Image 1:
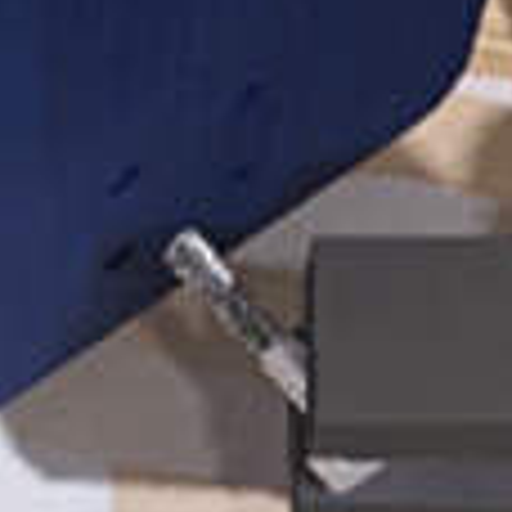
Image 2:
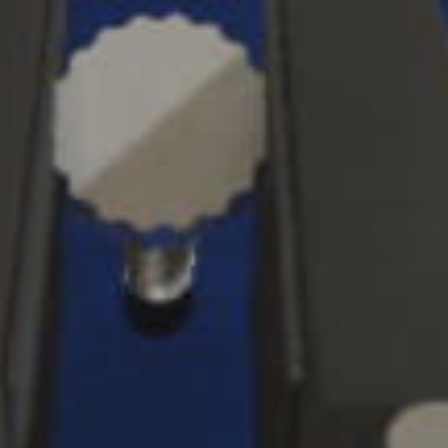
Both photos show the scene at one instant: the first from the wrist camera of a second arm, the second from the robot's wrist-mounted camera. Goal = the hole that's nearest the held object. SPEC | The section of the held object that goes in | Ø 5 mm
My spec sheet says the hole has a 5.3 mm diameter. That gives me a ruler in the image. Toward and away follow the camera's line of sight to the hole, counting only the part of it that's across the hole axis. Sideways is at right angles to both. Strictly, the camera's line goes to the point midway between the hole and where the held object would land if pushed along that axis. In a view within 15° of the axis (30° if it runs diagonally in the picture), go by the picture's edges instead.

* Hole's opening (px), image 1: (123, 180)
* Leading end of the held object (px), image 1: (180, 244)
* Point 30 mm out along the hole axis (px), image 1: (283, 359)
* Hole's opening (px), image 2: (157, 301)
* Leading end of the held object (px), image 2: (158, 266)
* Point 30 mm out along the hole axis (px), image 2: (160, 192)
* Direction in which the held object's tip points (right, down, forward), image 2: [-0.14, 0.45, 0.88]
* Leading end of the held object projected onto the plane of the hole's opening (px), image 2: (157, 301)
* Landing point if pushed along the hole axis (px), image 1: (123, 180)
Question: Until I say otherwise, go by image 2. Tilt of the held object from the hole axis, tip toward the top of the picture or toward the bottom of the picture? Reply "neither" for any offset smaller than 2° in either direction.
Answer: neither
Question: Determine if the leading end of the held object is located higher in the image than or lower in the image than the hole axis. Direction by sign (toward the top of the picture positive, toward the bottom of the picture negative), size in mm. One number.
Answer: 0
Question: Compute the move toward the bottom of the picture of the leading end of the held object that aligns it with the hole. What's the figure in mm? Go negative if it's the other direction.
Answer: 0
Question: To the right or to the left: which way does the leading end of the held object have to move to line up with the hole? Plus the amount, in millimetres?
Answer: 0 mm
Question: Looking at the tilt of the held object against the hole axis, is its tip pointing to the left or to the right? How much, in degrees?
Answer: 0°
